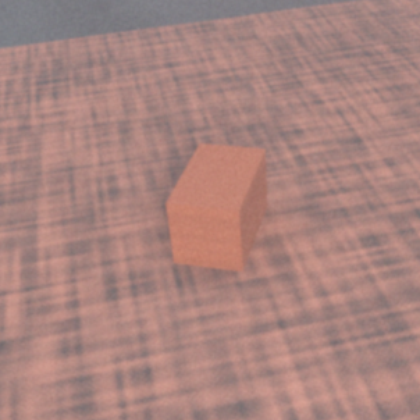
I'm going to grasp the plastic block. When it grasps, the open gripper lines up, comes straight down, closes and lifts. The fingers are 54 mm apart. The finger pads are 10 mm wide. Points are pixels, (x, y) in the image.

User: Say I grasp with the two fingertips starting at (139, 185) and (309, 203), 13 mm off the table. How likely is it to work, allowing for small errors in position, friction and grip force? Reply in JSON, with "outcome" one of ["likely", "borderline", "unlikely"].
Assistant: {"outcome": "likely"}
